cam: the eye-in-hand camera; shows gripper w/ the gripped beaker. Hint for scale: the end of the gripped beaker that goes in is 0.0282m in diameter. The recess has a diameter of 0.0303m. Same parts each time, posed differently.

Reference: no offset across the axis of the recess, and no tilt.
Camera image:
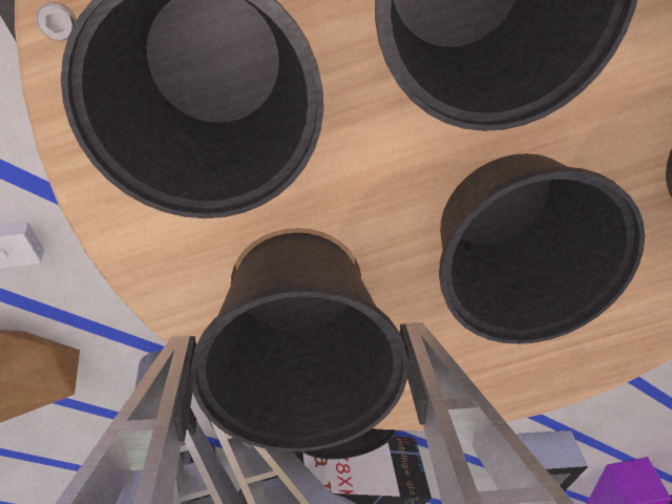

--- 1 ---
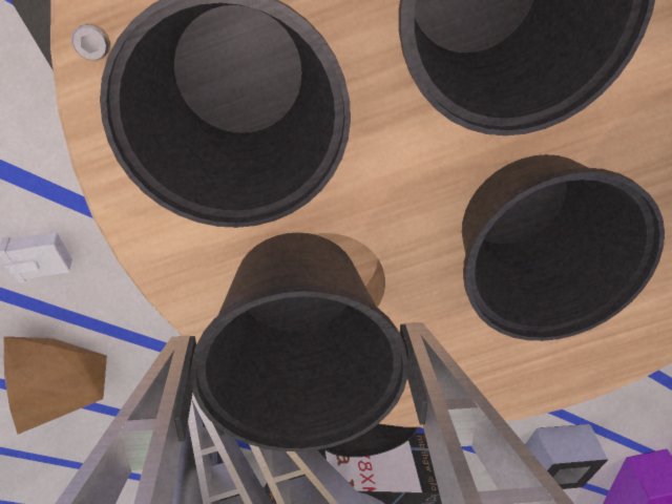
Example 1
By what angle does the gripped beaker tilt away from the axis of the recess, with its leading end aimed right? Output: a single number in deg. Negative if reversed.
0
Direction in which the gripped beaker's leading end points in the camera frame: [-0.09, -0.53, 0.84]

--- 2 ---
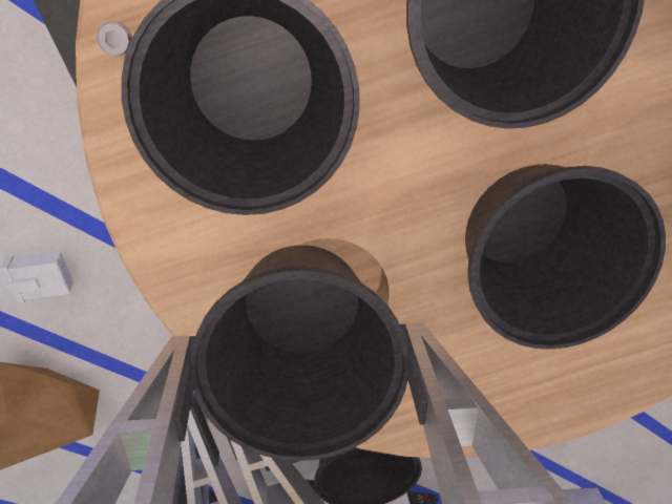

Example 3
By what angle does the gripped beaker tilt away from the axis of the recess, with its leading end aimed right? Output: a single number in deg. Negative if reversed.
2
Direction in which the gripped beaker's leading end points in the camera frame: [-0.05, -0.35, 0.94]

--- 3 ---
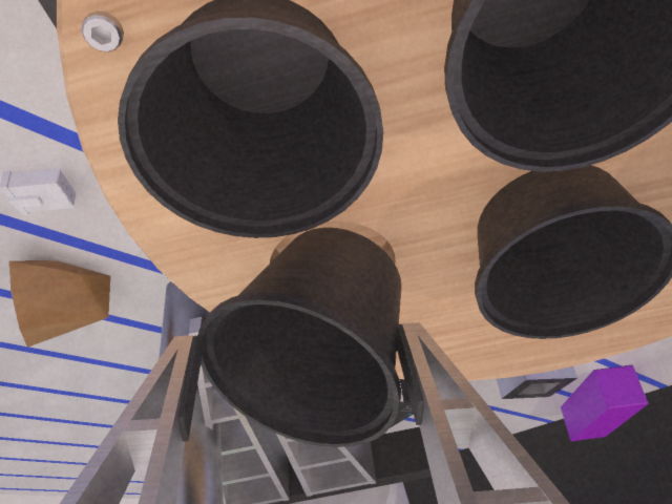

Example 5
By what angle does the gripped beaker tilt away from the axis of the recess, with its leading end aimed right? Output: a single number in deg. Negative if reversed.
20
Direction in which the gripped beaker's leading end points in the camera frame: [0.30, -0.60, 0.74]

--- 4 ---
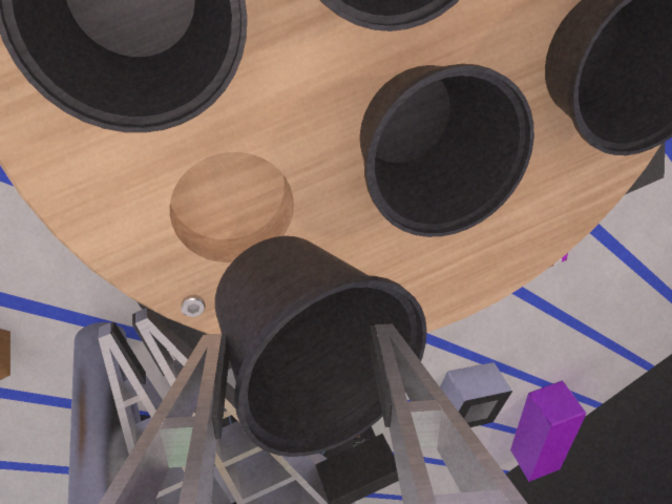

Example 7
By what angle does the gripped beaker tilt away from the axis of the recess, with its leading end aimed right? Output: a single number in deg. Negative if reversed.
-13
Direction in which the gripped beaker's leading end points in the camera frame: [-0.49, -0.46, 0.74]
